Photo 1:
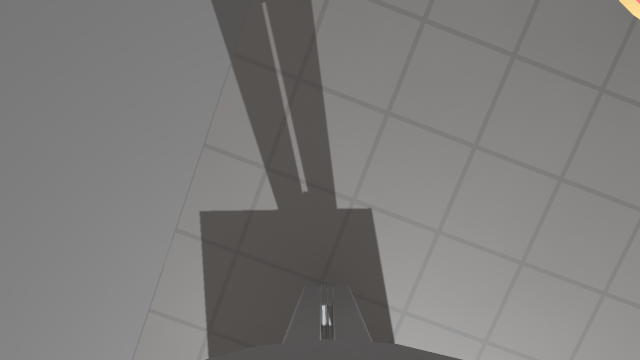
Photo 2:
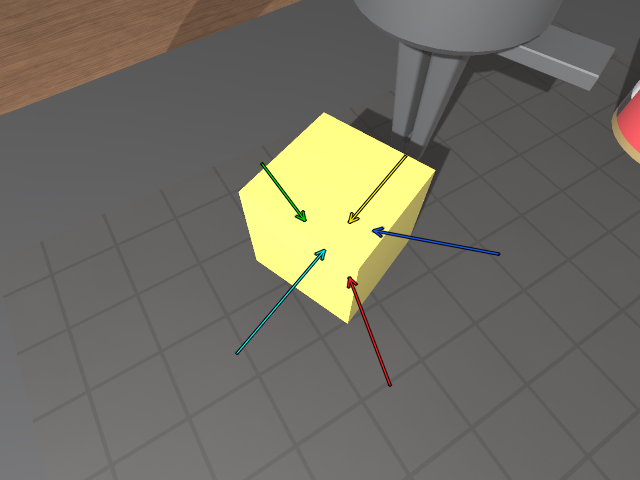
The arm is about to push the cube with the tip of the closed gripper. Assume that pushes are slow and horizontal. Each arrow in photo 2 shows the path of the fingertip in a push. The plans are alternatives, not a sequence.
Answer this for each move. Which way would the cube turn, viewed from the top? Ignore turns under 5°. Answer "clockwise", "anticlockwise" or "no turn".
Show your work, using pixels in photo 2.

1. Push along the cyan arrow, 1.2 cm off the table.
Center of mass: (336, 220)
Path: (237, 353) to (324, 250)
The line of the push goes through the center of mass.
That leaves almost no lever to turn it.
Answer: no turn

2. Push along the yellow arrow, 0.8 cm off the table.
Center of mass: (336, 220)
Path: (405, 156) to (349, 222)
Looking along the push, its line passes 0.1 cm right of the center of mass.
That leaves almost no lever to turn it.
Answer: no turn
